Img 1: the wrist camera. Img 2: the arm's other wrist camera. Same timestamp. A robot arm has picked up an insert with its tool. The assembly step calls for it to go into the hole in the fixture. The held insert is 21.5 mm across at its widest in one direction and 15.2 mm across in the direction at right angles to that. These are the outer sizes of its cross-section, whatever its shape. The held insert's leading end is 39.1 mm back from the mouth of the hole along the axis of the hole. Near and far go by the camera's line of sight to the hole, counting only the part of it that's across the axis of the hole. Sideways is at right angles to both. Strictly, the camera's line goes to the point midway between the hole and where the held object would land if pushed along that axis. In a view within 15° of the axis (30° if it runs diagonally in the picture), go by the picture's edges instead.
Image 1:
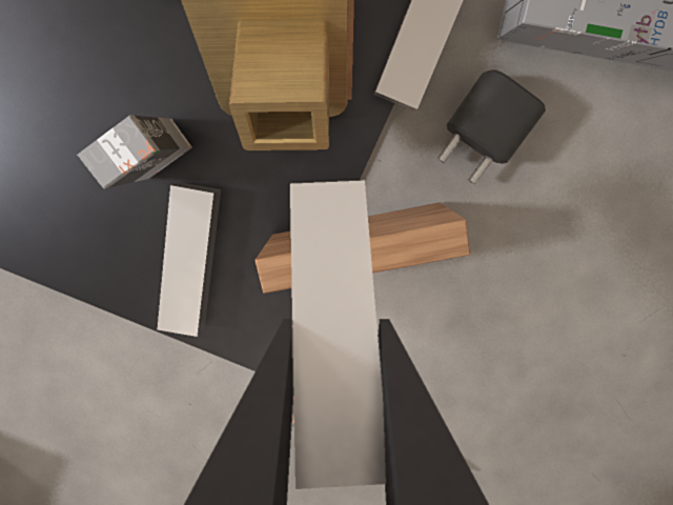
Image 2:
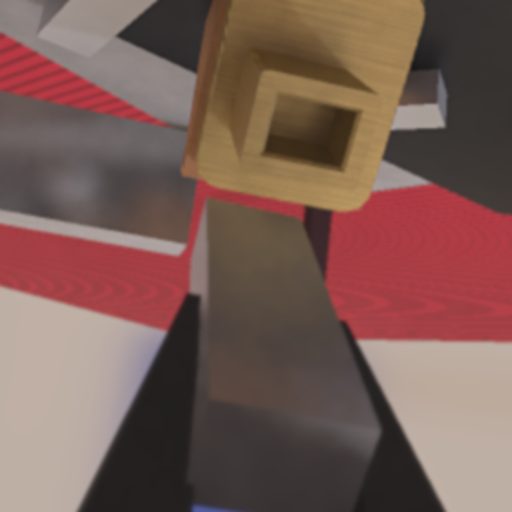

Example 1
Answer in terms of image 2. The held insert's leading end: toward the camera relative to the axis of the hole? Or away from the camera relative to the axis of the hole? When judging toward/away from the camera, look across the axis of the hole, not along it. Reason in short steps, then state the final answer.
Image 2: tip at (245, 239), hole at (311, 132)
Image 1: tip at (327, 194), hole at (282, 127)
Let g be the gap along the axis, d the offset away from image 2's camera, and s the offset to the right in image 2
s ≈ -25.3 mm
In image 2 it looks 11.1 mm out along the axis: 0.31 g + 0.93 d + 0.19 s = 11.1
In image 1 it looks 18.4 mm out along the axis: 0.79 g - 0.42 d + 0.44 s = 18.4
Solving: g = 39.5 mm, d = 3.9 mm
=> away
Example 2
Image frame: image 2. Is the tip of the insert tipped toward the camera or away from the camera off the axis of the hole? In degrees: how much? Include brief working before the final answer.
If it were straight, the insert would be seen about 24° from end-on
It's seen about 21° from end-on
Its rear end leans 24 - 21 = 3° toward the camera, so its tip points away from the camera
=> away, 3°
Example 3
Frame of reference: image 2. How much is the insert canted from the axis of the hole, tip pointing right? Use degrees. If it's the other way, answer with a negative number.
1
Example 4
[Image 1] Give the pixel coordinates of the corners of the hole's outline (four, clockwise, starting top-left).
(247, 113), (310, 113), (313, 140), (255, 141)
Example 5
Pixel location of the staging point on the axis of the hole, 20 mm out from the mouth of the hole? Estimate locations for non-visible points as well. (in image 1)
(279, 174)
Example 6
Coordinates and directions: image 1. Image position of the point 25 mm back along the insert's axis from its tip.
(331, 273)
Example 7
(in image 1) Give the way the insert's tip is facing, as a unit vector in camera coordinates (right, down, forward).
[-0.05, -0.93, 0.36]
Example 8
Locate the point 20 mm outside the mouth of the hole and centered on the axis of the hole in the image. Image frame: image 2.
(325, 153)
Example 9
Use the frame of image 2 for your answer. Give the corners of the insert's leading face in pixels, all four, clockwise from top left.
(206, 197), (300, 218), (282, 279), (191, 259)
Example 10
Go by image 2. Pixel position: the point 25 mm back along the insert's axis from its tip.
(252, 285)
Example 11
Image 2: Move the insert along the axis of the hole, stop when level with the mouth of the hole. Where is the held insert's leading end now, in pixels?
(231, 183)
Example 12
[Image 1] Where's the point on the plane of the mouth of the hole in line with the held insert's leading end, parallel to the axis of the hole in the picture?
(328, 92)
